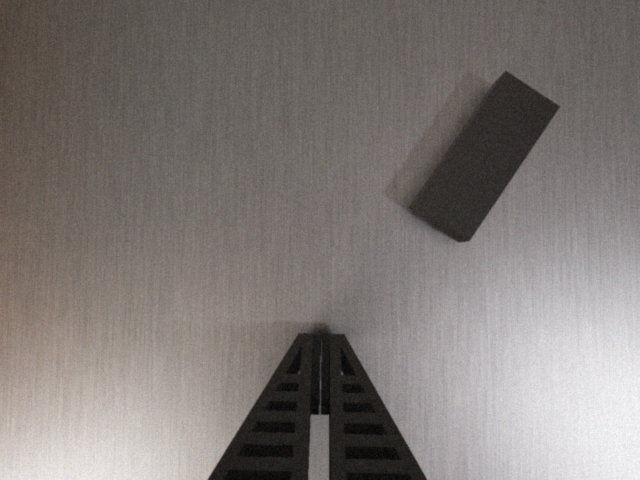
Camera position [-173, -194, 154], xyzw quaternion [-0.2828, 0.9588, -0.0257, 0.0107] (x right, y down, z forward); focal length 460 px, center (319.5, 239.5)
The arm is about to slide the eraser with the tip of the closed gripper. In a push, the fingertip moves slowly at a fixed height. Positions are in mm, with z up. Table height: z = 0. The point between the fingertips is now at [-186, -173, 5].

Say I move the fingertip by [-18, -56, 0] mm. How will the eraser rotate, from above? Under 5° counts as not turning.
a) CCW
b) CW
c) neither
a

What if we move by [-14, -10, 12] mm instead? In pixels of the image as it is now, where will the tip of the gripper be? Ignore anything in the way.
[380, 346]
